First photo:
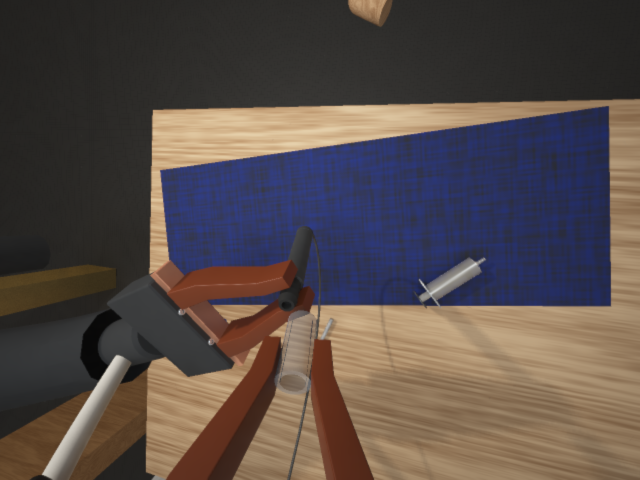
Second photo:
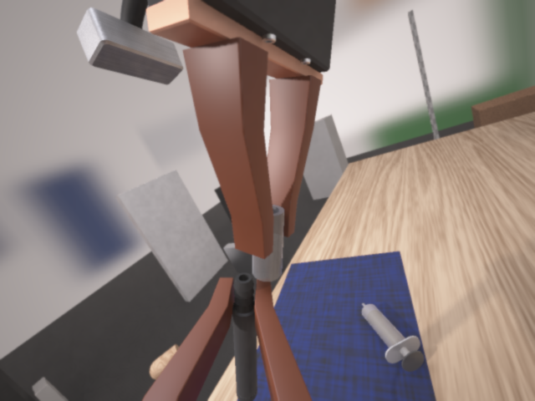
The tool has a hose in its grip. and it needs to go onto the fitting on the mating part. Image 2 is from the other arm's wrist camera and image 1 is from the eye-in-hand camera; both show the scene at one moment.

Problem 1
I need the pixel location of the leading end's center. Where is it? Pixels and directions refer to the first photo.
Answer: [302, 321]

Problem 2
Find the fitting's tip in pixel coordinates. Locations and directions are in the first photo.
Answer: [286, 305]

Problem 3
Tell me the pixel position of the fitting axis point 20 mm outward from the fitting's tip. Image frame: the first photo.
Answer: [280, 330]

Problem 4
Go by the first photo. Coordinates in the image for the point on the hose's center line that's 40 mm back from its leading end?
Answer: [293, 381]

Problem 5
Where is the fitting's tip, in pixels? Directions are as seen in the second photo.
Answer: [243, 277]

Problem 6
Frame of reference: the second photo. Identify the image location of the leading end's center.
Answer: [267, 272]

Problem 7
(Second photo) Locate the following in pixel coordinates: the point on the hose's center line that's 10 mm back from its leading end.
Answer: [267, 258]

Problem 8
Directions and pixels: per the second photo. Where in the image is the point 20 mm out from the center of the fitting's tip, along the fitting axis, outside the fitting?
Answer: [242, 248]

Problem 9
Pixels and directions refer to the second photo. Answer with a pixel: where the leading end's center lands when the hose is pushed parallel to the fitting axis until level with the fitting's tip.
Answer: [267, 274]

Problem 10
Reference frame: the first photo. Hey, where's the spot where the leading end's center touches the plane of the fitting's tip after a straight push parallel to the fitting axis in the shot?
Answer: [303, 319]

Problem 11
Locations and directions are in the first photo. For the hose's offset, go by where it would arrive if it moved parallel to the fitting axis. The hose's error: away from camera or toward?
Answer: Away from the camera.

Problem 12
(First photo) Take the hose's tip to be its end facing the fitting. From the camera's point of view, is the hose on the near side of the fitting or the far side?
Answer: The far side.

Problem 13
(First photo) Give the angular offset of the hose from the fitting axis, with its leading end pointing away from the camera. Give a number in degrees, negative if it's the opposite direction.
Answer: 0.0

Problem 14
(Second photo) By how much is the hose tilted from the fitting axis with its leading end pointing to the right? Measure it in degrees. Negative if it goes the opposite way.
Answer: 0.0
